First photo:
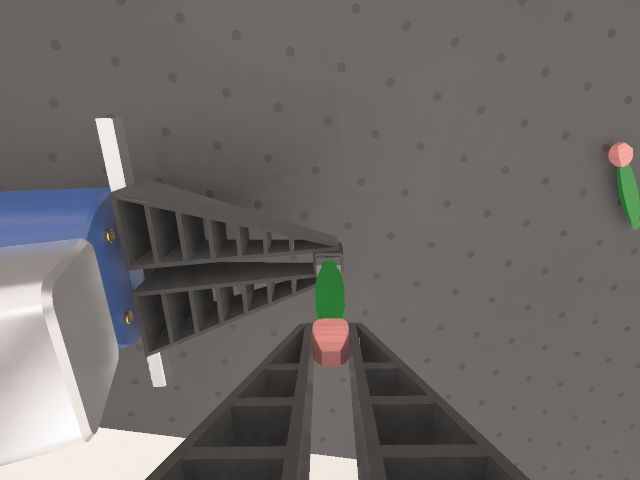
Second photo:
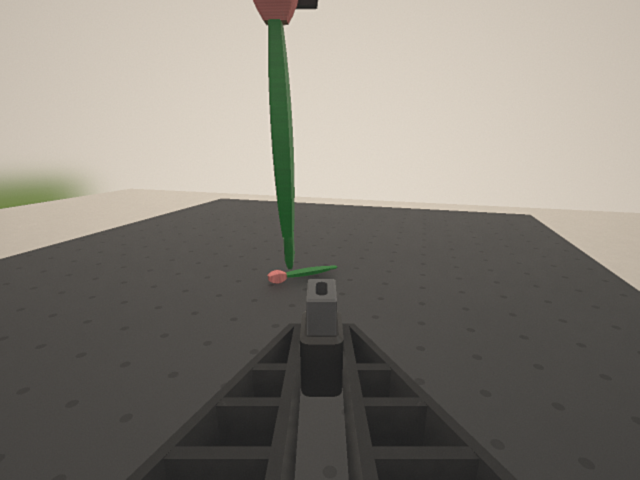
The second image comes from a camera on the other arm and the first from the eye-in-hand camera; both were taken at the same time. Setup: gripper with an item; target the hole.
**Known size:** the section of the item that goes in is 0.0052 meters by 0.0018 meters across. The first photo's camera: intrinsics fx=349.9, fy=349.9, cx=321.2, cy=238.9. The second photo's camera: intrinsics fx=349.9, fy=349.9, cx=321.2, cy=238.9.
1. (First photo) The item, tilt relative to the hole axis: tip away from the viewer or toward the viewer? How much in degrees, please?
away, 1 degree
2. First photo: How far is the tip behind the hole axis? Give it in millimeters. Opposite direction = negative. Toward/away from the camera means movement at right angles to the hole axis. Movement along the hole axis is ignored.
-6.4
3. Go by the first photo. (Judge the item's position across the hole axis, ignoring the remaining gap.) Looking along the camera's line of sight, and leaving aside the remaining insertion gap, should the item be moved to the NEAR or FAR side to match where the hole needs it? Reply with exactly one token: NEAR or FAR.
FAR
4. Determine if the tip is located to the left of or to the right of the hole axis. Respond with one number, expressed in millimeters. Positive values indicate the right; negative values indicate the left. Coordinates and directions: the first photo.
+0.3
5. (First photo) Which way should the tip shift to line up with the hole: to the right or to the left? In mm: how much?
left, 0.3 mm
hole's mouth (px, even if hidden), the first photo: [328, 272]
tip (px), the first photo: [329, 262]
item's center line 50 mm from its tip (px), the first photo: [330, 341]
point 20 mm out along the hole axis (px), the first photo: [328, 297]
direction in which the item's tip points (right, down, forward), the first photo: [0.01, -0.30, 0.96]
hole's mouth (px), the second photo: [321, 288]
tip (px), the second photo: [290, 266]
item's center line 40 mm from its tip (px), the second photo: [277, 44]
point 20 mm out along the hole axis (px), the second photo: [321, 194]
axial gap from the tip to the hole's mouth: 4.9 mm
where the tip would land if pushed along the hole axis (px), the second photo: [291, 287]
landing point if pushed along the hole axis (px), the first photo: [329, 257]
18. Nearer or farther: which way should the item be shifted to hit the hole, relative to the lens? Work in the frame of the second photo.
Nearer
